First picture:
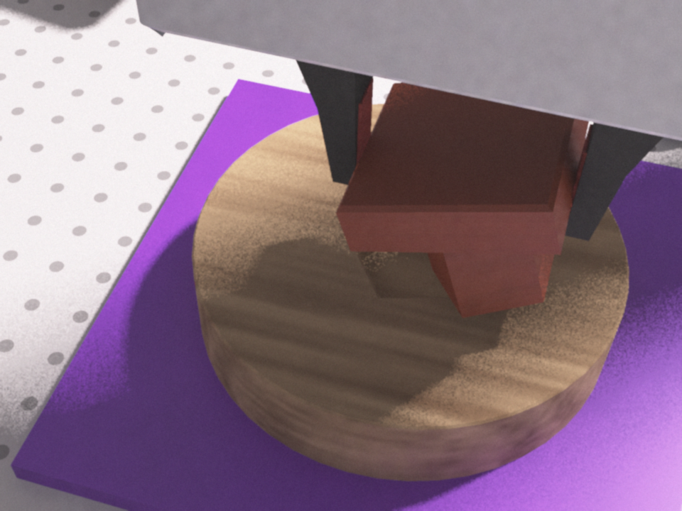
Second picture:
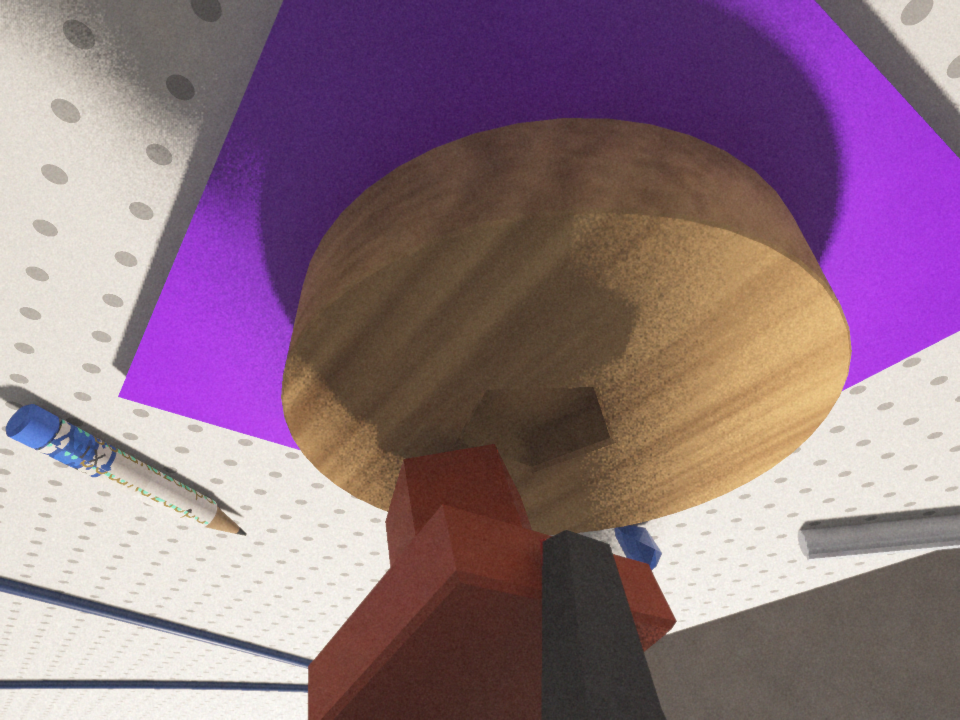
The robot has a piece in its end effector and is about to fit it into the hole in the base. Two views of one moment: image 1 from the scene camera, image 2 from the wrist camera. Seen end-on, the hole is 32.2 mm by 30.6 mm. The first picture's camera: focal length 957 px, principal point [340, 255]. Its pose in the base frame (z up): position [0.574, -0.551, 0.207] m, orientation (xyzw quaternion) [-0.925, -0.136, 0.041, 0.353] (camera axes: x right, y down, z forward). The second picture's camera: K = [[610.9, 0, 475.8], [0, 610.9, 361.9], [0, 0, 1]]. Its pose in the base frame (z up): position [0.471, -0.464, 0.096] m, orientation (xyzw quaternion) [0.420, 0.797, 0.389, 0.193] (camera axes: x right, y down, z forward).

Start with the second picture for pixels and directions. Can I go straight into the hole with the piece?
Not yet. Tilt the piece's tail end 11° left and 14° farther from the camera, pivoting on its leading end. Move the piece 18.1 mm right and 11.8 mm closer to the camera. Then push it straight in.
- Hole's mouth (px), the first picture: [417, 252]
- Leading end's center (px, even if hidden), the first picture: [496, 274]
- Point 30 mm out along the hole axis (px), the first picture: [428, 164]
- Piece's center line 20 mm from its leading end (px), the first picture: [481, 212]
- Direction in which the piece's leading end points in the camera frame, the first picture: [0.28, 0.71, 0.65]
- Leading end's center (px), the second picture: [451, 489]
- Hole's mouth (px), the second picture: [536, 430]
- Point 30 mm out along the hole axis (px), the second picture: [550, 577]
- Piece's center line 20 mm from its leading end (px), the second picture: [470, 569]
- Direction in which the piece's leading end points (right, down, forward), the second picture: [-0.20, -0.58, 0.79]
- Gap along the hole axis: 6.6 mm
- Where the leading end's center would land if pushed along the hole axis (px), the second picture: [452, 462]
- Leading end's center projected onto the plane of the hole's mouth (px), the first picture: [493, 292]
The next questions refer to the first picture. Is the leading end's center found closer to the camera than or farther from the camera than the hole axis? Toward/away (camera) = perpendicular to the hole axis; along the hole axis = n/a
Closer
